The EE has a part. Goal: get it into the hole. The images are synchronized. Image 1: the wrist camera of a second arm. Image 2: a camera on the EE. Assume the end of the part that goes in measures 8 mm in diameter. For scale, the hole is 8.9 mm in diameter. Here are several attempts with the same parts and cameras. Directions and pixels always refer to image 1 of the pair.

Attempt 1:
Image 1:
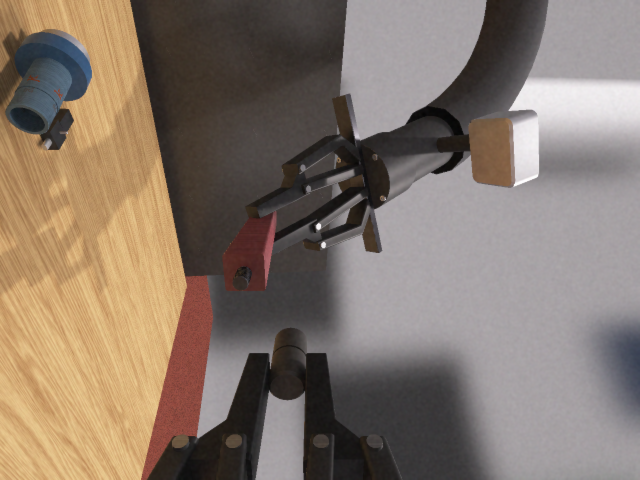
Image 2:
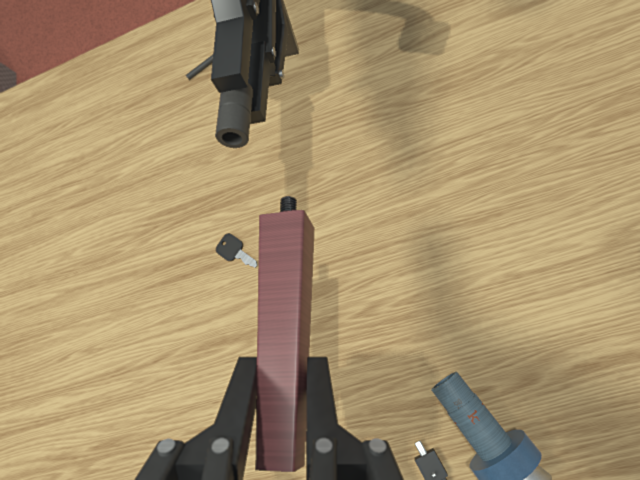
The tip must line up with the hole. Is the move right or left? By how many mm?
28.8 mm right

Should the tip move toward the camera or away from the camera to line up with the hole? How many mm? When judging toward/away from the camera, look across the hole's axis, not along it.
12.2 mm away

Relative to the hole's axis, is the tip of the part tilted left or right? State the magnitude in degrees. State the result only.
0.0°

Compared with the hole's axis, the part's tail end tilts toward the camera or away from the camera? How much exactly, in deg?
0.0°

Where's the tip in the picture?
[240, 283]

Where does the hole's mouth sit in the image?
[291, 340]

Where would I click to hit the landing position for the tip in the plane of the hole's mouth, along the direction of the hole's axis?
[231, 304]

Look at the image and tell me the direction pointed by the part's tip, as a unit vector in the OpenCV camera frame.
[0.00, 0.38, -0.93]

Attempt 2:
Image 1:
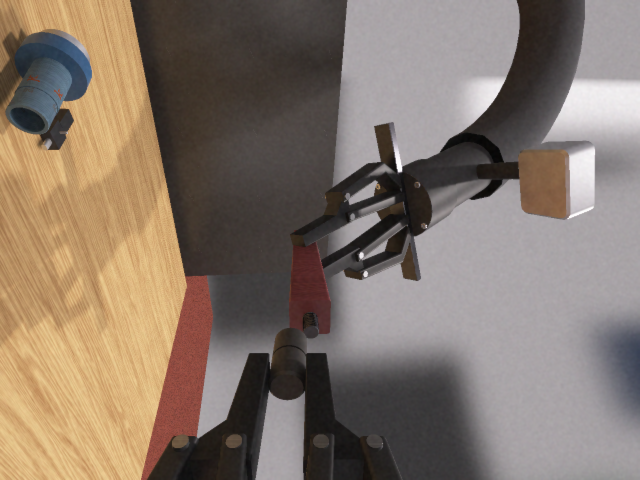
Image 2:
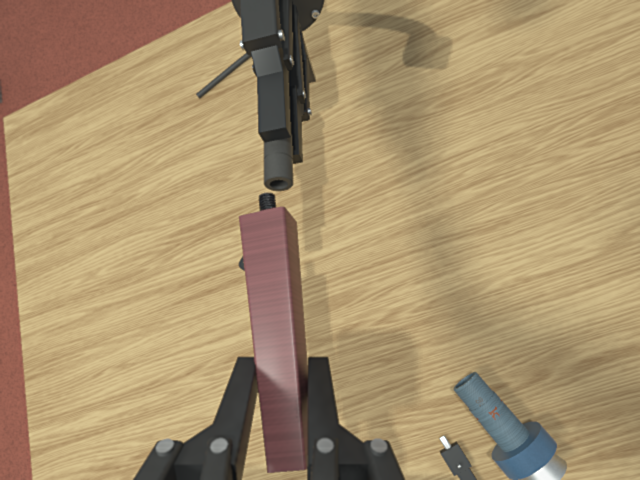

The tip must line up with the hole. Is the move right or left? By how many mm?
9.0 mm left

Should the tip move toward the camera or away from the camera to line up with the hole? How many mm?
2.4 mm toward

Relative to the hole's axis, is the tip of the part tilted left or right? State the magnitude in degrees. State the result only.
3.3° right

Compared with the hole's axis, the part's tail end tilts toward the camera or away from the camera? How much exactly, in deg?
3.3° toward

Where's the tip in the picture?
[311, 332]

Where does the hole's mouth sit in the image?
[291, 340]

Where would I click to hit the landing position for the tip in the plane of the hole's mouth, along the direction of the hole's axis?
[310, 346]

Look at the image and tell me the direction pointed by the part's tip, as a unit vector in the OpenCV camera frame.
[0.05, 0.43, -0.90]

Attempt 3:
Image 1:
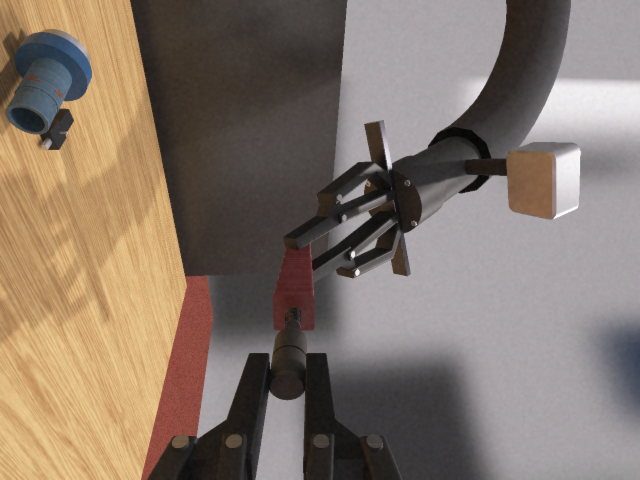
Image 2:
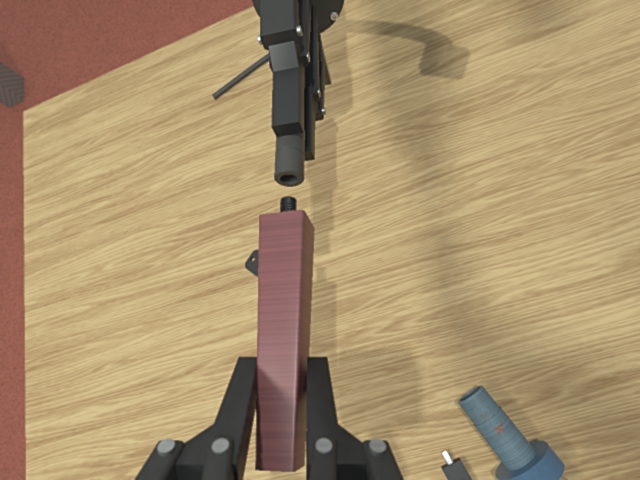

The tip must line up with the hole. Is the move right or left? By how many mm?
0.0 mm

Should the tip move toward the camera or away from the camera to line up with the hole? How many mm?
0.0 mm

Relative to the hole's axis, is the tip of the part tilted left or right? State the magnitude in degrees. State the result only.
0.0°

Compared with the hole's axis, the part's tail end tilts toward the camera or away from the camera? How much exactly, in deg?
0.0°

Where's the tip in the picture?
[292, 326]

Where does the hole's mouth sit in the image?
[291, 340]

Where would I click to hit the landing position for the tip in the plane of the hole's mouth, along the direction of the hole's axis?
[291, 340]

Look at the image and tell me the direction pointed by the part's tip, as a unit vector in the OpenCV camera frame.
[0.00, 0.38, -0.93]
